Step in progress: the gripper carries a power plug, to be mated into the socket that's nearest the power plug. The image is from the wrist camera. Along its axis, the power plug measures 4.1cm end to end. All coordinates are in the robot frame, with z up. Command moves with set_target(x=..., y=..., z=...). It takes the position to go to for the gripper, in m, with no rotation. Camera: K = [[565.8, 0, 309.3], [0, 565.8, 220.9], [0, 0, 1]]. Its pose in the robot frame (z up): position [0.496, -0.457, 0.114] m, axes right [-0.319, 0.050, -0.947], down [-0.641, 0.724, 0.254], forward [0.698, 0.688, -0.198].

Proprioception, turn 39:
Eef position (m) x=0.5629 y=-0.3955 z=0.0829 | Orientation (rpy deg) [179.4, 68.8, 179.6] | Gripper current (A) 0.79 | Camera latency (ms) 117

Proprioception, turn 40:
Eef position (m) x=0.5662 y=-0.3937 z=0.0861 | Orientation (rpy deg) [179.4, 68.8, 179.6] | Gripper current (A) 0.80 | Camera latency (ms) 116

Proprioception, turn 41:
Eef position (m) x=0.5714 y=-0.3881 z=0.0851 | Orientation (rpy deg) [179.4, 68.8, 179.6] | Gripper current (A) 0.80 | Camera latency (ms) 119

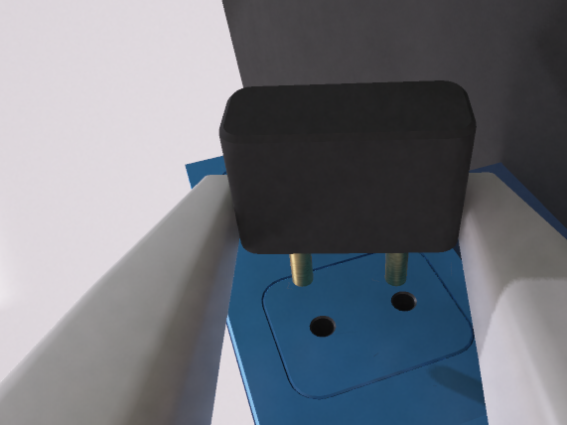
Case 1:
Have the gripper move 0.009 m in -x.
set_target(x=0.5624, y=-0.3881, z=0.0851)
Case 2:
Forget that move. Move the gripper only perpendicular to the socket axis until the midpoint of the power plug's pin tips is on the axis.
set_target(x=0.5698, y=-0.3881, z=0.0823)
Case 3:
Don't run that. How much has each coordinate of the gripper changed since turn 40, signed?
x=0.0052 y=0.0056 z=-0.0010
